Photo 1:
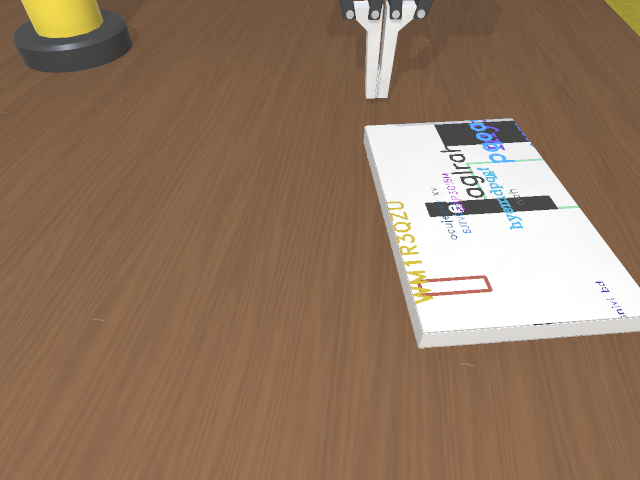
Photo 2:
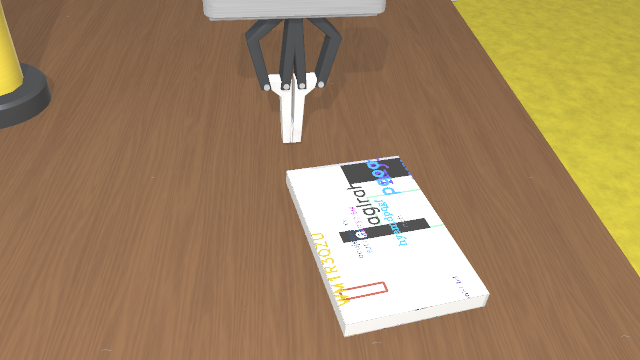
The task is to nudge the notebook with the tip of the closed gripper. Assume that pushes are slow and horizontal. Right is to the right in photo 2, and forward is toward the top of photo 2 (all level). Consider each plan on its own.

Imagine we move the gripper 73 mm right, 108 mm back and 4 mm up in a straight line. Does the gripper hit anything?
Yes.

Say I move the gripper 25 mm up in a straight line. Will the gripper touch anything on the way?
No

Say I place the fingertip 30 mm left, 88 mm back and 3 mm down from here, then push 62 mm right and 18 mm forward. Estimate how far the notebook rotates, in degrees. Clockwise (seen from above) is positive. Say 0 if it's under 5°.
17

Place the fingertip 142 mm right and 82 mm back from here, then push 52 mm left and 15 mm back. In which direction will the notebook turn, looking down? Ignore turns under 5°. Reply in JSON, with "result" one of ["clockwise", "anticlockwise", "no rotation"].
{"result": "no rotation"}

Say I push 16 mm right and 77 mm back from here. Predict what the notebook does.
It slides, and turns counterclockwise by about 10° (seen from above).

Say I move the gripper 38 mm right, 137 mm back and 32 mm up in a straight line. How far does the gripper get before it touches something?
All the way
